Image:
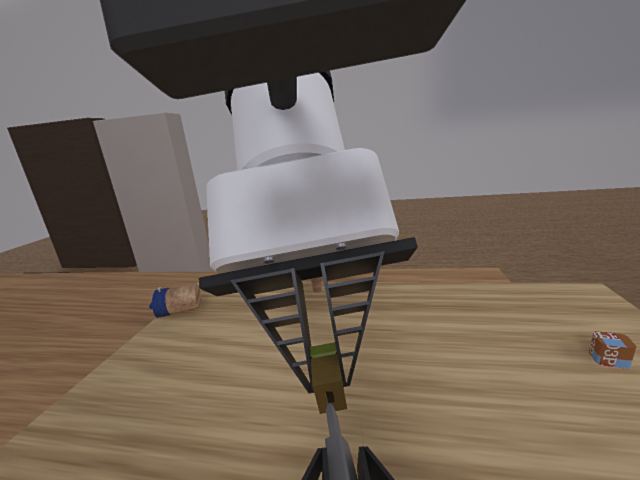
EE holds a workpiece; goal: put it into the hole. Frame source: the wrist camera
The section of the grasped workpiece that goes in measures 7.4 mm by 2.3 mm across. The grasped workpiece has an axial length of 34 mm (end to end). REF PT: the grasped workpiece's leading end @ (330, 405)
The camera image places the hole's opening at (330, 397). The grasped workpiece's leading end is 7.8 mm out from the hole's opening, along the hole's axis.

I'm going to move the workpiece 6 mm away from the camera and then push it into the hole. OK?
Not yet. Swing the workpiece's back end 3° left and 4° toward the camera, pivoting on its tip. Turn it 15° clockwise, as seen from its back end. Then make that move, and push it straight in.
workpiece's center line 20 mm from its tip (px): (340, 460)
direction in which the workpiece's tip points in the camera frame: [-0.13, -0.47, 0.87]
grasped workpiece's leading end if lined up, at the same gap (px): (332, 415)
